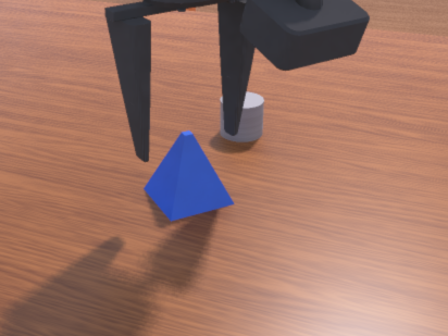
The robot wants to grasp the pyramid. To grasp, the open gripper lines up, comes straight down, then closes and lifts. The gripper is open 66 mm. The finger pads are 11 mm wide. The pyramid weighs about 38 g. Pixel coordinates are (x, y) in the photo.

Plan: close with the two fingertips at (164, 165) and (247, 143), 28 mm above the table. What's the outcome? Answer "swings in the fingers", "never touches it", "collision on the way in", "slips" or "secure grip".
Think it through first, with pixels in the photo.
Way in: clear.
The fingers overlap it by 21 mm from their tips.
Width at the pads: 23 mm
Once gripped, the pads press on it about 25° from head-on.
Weight: about 38 g
Center of mass: (187, 178), 2 mm horizontally from the middle of where it's gripped
The pads can hold that.
Answer: secure grip
